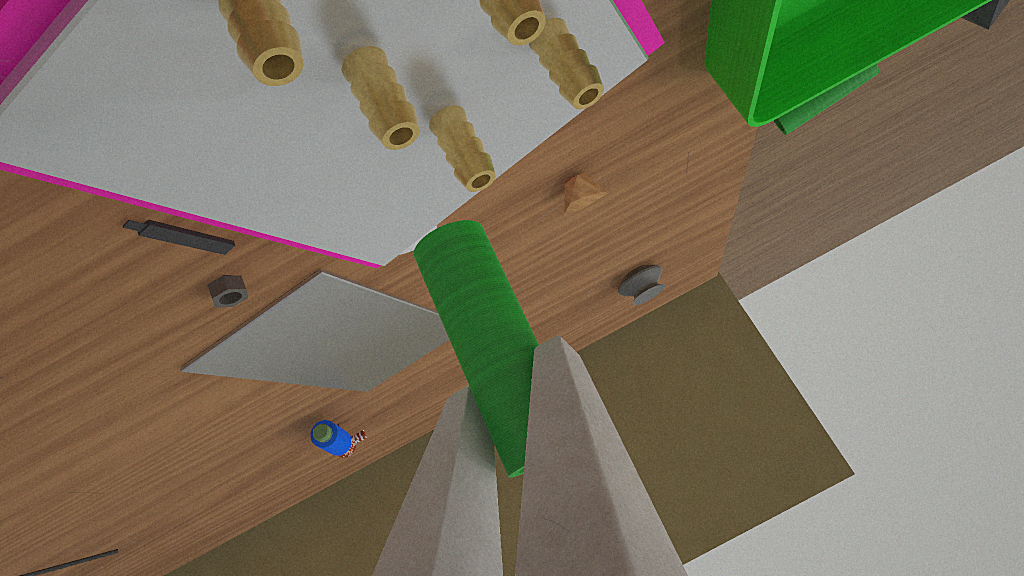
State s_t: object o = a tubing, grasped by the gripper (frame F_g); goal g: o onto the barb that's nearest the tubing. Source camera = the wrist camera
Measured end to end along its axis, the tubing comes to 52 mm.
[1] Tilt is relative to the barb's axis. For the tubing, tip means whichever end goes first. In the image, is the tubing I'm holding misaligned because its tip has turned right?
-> Yes

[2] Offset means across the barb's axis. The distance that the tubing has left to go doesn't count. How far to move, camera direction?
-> 4 mm toward the camera.
